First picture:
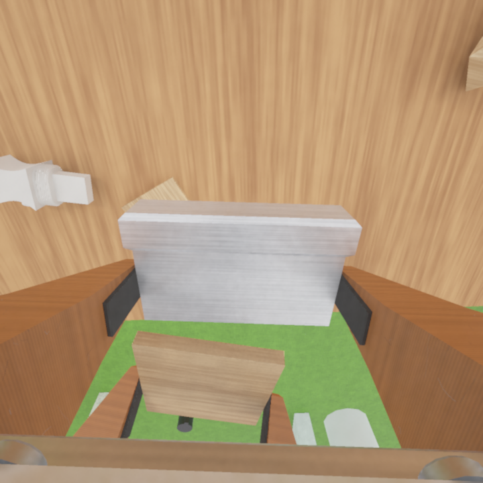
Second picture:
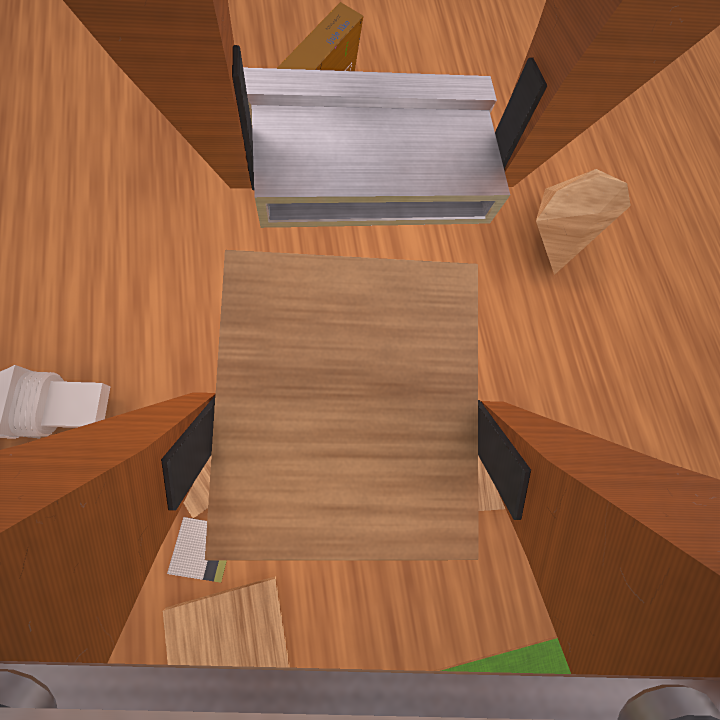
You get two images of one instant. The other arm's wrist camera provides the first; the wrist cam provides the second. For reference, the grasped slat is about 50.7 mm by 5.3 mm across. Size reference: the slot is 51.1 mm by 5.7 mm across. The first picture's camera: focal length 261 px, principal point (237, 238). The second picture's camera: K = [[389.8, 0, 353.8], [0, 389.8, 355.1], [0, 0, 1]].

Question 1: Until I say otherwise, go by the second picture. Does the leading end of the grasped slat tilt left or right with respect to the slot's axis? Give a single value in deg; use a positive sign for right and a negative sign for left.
+8
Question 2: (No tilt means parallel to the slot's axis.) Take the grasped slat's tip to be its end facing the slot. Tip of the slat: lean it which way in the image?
Left
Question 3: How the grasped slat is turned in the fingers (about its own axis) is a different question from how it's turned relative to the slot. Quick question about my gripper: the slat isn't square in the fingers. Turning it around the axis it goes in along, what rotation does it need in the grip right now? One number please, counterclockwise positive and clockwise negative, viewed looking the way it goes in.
4°
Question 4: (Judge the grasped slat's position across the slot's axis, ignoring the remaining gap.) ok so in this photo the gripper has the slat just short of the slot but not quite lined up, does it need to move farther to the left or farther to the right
farther to the right
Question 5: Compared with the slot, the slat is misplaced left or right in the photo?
Left
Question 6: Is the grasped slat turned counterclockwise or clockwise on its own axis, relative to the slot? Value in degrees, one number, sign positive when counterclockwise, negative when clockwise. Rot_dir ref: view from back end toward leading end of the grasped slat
+2
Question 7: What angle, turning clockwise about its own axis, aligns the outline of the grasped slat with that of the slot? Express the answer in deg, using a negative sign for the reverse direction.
+2
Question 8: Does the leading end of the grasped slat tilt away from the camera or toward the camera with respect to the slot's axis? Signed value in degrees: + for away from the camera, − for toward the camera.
-10
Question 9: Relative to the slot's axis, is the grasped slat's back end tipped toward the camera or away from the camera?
away
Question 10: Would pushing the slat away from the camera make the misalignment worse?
No
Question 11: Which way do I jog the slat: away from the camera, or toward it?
away
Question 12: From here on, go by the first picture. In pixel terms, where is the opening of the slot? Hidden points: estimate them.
(236, 311)
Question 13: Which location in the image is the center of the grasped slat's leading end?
(210, 347)
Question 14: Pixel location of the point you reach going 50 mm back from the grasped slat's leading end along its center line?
(203, 405)
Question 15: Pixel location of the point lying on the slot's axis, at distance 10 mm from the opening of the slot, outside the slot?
(236, 333)
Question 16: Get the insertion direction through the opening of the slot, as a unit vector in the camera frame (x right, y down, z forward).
[0.03, -0.89, -0.45]
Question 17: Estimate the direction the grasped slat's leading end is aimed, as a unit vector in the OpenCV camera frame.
[0.13, -0.78, -0.61]
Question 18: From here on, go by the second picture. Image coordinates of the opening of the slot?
(383, 211)
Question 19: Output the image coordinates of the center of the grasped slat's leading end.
(353, 261)
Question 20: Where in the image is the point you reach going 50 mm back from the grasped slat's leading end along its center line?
(345, 511)
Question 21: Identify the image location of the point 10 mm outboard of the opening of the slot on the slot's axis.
(389, 250)
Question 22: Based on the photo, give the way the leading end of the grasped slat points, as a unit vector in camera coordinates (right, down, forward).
[0.03, -0.99, 0.10]
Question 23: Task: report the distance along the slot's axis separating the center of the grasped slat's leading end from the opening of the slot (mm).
14 mm
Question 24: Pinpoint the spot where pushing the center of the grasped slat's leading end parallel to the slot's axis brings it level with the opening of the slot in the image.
(347, 204)
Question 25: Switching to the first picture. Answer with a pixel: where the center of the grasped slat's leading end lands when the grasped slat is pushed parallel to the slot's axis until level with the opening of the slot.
(209, 316)
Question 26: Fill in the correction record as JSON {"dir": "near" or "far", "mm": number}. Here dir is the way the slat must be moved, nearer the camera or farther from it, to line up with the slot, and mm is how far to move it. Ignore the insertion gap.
{"dir": "far", "mm": 2}
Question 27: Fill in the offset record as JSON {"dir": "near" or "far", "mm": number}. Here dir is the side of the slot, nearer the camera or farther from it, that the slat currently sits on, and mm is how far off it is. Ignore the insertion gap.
{"dir": "near", "mm": 2}
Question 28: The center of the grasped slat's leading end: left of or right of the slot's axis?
left
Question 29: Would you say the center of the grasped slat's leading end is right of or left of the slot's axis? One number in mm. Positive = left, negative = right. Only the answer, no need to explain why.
+9
